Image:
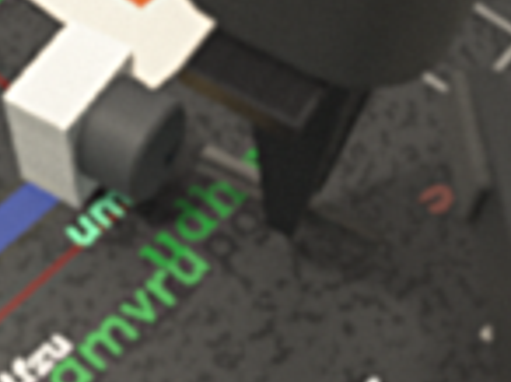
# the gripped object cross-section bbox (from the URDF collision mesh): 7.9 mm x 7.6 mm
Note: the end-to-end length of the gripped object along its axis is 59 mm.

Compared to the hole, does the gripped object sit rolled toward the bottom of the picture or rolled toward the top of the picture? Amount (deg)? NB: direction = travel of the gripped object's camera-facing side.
Can't tell exactly from this view: probably between 14° up and 47° down. I'd look again from closer, or from another side.

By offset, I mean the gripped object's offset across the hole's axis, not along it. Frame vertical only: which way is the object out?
Toward the top

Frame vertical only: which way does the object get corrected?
Toward the bottom

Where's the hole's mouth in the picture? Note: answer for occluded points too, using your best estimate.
(171, 154)

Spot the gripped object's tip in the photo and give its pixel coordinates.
(203, 157)

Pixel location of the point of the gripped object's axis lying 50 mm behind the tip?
(356, 230)

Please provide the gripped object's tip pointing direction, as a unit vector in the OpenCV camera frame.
[-0.86, -0.41, 0.31]

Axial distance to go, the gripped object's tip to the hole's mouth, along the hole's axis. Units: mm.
9.2 mm

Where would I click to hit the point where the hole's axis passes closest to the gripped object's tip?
(198, 168)

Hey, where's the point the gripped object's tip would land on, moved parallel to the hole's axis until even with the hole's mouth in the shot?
(176, 143)
